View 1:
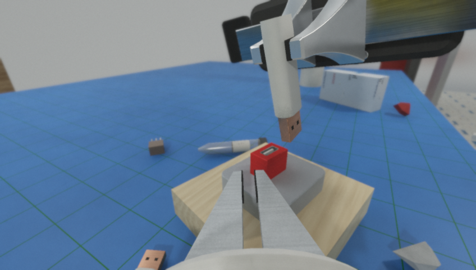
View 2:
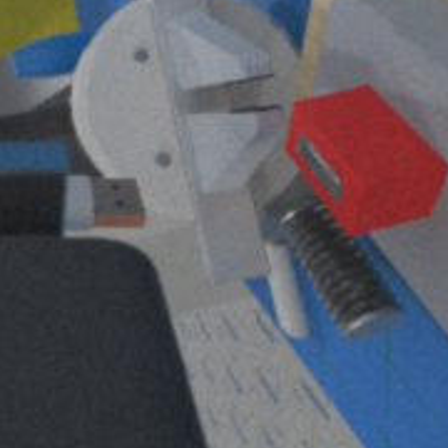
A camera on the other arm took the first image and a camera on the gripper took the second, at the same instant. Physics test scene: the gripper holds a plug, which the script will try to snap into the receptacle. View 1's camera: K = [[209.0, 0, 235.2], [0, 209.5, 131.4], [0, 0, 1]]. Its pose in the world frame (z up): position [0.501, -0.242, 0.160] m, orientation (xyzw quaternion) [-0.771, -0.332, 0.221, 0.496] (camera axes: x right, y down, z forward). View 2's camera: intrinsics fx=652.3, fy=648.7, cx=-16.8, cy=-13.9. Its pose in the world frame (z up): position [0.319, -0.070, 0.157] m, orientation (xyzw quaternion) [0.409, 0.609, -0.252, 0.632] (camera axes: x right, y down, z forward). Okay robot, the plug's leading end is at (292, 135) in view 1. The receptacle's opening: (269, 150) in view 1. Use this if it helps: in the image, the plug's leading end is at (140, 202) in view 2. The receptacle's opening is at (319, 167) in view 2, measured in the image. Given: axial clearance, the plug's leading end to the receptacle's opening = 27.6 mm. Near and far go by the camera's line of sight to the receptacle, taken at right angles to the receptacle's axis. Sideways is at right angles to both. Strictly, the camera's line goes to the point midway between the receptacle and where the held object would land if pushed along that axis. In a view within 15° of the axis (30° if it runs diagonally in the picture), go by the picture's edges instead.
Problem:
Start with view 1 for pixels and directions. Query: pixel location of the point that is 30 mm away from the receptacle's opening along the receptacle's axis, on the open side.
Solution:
(272, 107)
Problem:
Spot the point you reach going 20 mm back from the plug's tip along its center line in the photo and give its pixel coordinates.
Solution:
(286, 94)
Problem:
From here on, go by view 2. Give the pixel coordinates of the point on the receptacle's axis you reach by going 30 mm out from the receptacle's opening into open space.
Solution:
(171, 203)
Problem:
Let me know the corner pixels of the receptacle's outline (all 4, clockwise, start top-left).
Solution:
(302, 135), (341, 184), (337, 200), (299, 151)
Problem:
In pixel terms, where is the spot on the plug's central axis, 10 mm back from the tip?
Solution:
(98, 202)
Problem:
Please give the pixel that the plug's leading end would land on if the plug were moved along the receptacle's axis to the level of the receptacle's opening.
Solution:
(248, 176)
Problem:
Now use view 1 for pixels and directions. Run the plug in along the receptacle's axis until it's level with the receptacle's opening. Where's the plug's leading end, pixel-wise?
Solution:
(286, 184)
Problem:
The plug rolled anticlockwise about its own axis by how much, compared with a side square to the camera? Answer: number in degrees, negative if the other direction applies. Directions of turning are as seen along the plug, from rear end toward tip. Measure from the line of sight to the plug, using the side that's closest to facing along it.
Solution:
-29.1
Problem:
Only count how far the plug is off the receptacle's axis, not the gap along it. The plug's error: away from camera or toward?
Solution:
Toward the camera.
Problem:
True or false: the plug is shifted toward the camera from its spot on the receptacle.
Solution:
True
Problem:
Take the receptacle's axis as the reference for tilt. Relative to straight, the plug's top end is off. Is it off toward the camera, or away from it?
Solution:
toward
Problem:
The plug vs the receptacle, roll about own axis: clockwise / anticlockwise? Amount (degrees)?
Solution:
Anticlockwise, 7.8°
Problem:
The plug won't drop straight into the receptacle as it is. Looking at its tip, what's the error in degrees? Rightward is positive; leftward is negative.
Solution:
+12.1°
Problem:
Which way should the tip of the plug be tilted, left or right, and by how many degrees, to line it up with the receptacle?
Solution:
Left, 12.1 degrees
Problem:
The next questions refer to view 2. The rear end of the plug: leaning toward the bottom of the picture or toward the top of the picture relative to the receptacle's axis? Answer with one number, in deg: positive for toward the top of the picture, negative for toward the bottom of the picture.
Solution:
12.9
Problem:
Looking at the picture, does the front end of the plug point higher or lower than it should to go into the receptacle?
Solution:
lower
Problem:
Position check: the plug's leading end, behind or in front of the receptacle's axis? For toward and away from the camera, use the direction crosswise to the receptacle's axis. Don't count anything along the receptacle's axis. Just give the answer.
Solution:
Behind
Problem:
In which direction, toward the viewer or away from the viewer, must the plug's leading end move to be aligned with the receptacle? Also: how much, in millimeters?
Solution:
Toward, 35.3 mm
